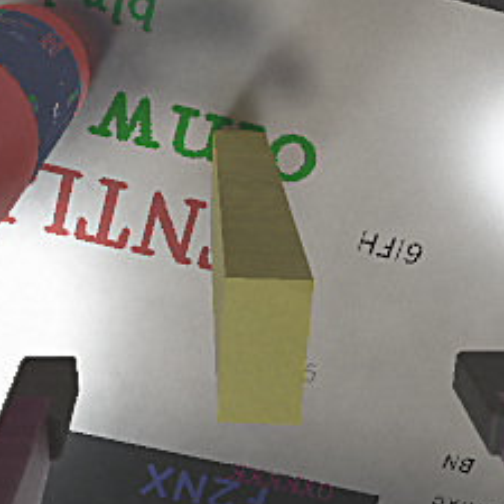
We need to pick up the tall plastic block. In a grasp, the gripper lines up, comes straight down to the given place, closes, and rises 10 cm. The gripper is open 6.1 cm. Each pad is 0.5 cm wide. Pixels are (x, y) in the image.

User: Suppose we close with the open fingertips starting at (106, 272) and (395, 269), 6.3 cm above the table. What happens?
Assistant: It's held firmly, and lifts cleanly.
